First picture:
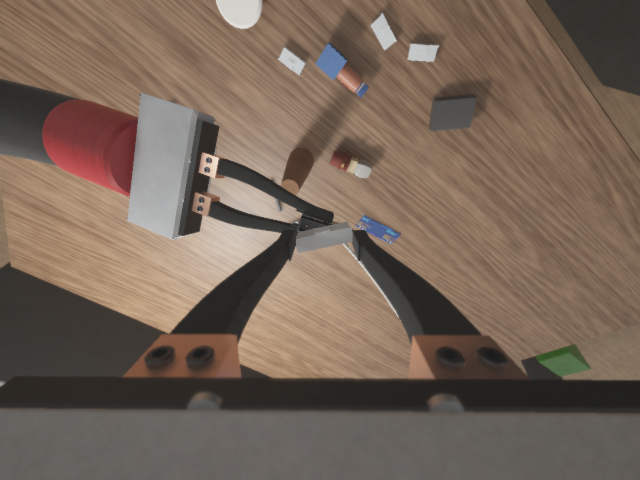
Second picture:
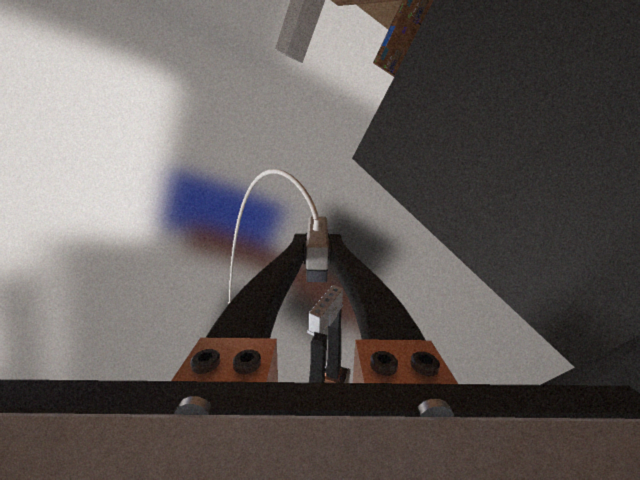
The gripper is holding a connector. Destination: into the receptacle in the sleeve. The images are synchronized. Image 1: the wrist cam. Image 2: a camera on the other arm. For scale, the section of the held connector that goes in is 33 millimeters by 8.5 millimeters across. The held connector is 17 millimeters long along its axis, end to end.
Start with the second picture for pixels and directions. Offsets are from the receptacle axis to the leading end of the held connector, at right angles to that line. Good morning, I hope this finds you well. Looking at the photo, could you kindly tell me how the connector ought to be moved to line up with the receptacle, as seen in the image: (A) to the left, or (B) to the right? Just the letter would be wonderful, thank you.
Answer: A
